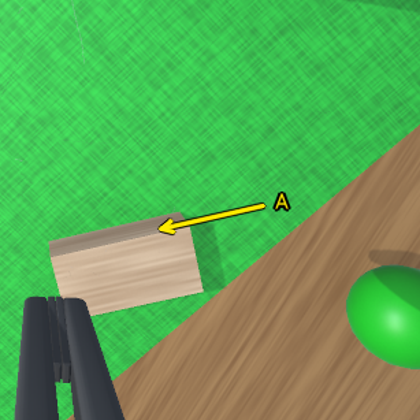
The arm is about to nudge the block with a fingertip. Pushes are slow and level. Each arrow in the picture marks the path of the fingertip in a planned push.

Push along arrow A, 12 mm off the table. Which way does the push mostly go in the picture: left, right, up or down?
left

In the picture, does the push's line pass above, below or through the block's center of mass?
Above it

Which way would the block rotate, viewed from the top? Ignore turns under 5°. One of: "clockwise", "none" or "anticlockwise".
anticlockwise
